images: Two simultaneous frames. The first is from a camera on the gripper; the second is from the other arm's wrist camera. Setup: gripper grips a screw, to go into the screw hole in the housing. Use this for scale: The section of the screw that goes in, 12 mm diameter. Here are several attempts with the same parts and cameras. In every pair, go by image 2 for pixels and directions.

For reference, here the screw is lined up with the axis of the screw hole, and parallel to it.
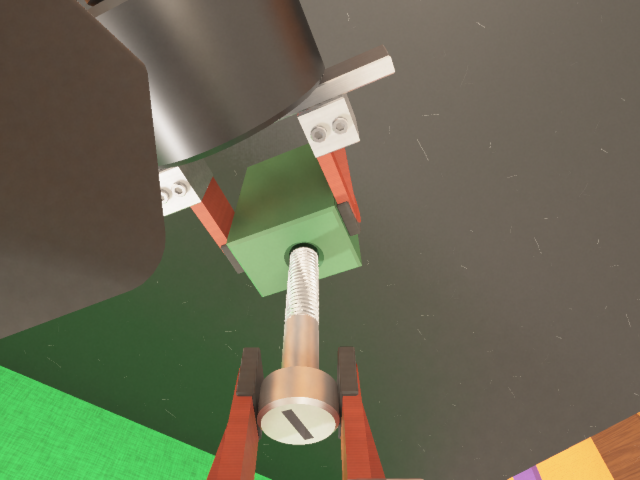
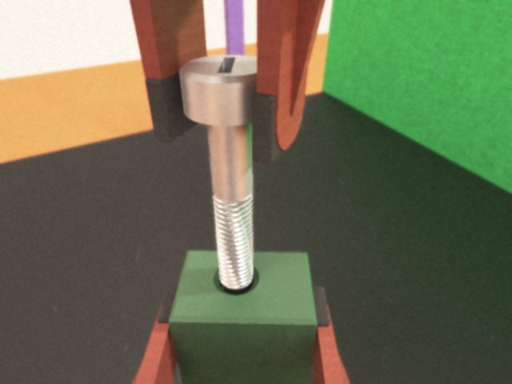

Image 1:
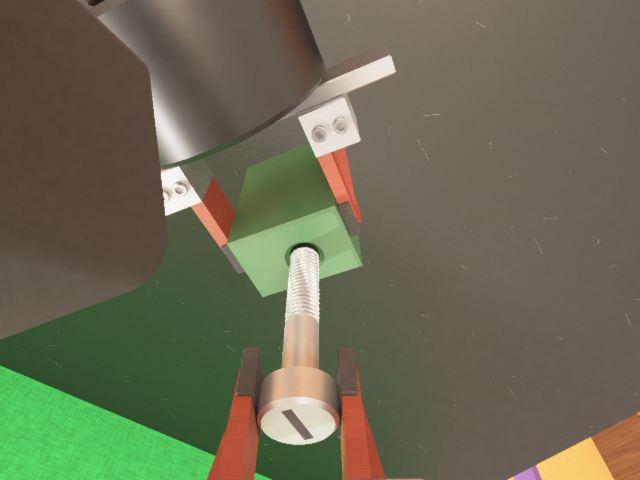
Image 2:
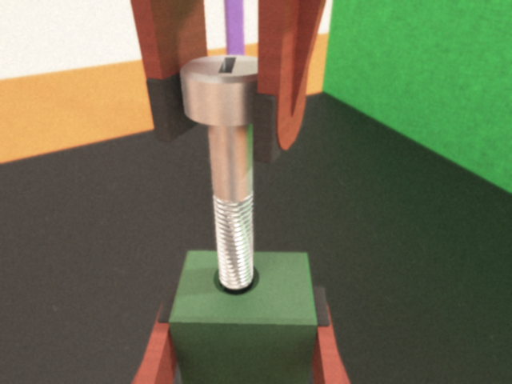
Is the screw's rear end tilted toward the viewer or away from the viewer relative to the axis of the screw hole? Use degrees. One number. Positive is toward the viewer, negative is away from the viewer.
0

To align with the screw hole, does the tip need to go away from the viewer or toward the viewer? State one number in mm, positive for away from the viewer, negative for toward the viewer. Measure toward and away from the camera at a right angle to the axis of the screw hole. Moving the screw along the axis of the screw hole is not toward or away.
0.0

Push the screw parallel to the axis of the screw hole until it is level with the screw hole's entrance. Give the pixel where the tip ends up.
(236, 277)

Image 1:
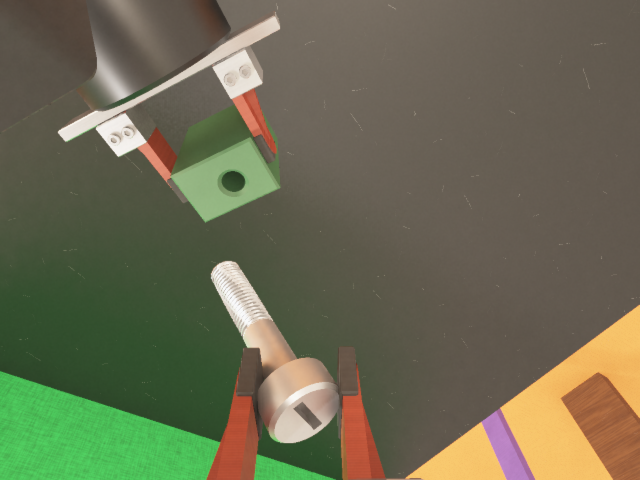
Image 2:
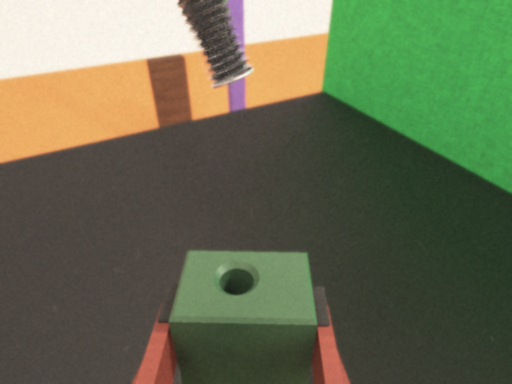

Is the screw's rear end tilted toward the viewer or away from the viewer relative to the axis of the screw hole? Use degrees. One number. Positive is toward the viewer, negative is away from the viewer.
-10

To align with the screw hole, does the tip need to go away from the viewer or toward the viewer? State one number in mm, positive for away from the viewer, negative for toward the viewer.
-3.2

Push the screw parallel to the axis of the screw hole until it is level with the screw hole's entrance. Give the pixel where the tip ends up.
(239, 270)

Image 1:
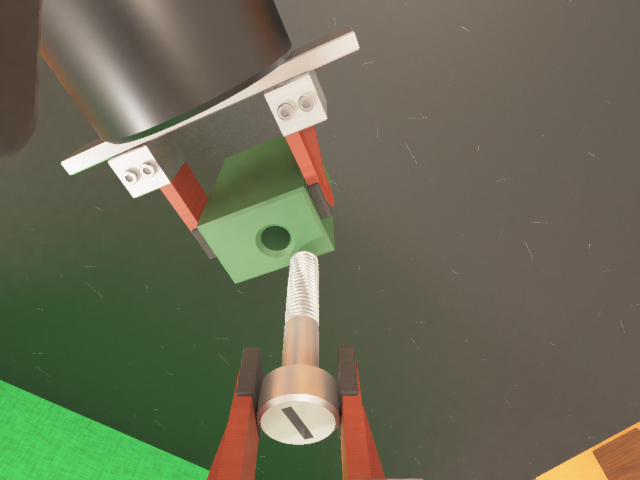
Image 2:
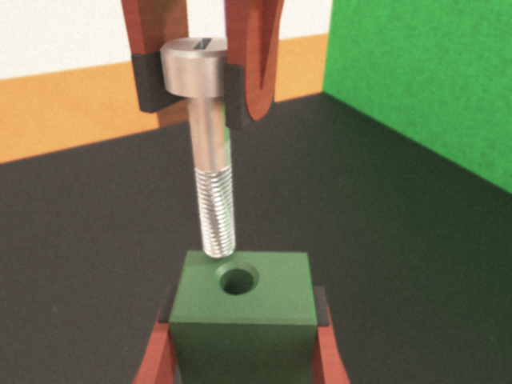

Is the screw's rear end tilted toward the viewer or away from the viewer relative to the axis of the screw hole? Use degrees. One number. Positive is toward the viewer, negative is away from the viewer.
0

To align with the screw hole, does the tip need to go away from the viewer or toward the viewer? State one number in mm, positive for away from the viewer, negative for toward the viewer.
-13.3

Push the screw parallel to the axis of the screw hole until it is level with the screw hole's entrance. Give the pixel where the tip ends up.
(219, 252)

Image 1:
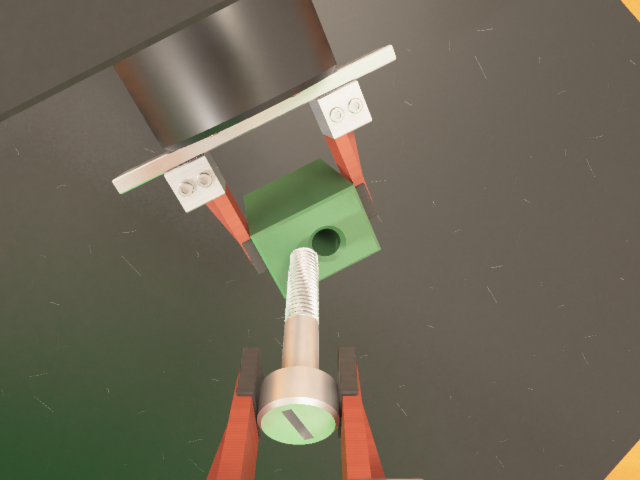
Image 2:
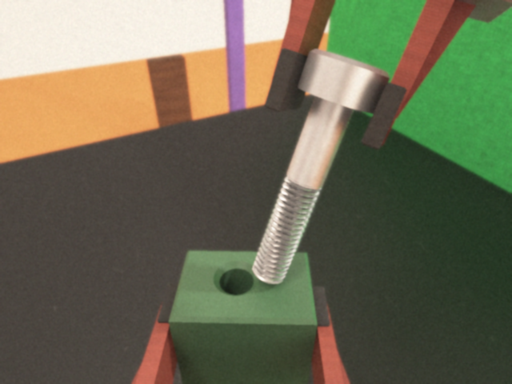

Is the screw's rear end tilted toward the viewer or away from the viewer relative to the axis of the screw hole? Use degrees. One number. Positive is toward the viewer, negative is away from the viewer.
-10

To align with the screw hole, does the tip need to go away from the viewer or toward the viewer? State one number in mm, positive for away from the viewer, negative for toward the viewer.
+0.9

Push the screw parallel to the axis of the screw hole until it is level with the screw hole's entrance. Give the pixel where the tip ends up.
(267, 278)

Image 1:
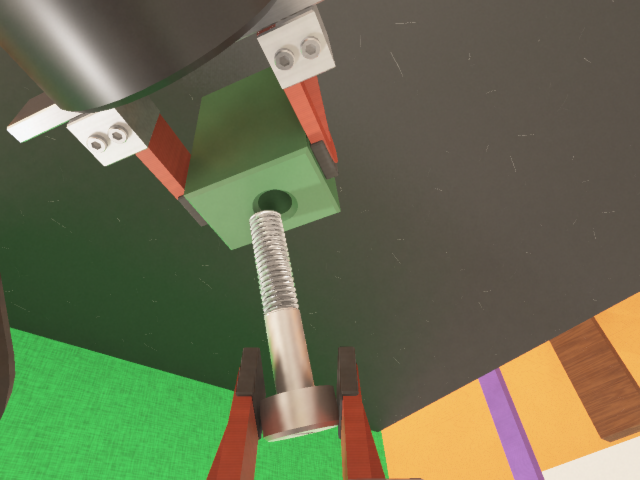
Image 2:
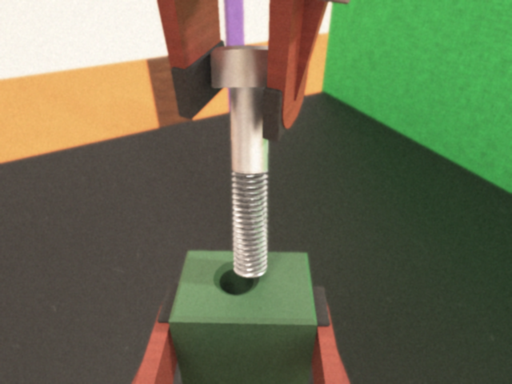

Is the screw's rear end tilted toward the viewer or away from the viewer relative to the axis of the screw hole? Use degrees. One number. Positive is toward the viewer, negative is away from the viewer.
-17

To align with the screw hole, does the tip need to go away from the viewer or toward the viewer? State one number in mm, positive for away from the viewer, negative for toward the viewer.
-1.3

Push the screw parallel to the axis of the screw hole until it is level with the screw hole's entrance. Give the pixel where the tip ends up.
(250, 274)
